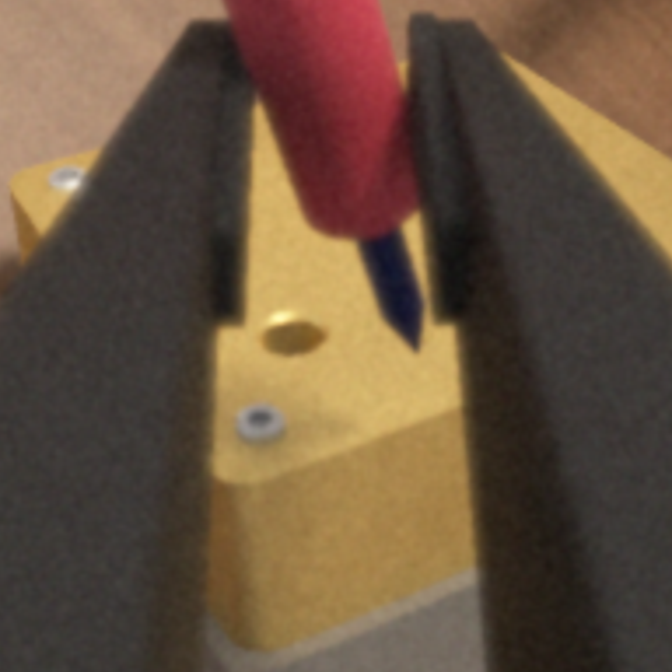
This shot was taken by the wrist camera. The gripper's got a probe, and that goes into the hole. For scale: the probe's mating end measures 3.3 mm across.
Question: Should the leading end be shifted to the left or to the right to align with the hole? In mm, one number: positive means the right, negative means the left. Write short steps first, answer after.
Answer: Leading end at [416, 351], hole at [292, 333]
Gap along the axis ≈ 9.9 mm
Pushed straight in, it lands at [418, 453]
Its miss has a component of 120.5 px to the right
Scale that way ≈ 12.54 px/mm
Offset = 120.5 / 12.54 = 9.6 mm
Answer: -9.6
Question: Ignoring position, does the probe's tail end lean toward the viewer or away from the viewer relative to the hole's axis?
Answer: toward
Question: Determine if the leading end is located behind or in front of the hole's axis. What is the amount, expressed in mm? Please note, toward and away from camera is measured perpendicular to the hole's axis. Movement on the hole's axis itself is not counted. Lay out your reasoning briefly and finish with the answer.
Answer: Leading end at [416, 351], hole at [292, 333]
Gap along the axis ≈ 9.9 mm
Pushed straight in, it lands at [418, 453]
Its miss has a component of 124.7 px toward the viewer
Scale that way ≈ 7.73 px/mm
Offset = 124.7 / 7.73 = 16.1 mm
Answer: in front, 16.1 mm
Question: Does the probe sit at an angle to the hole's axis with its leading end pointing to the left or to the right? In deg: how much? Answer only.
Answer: right, 12°
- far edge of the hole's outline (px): [292, 315]
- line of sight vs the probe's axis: 40°
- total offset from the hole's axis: 18.8 mm
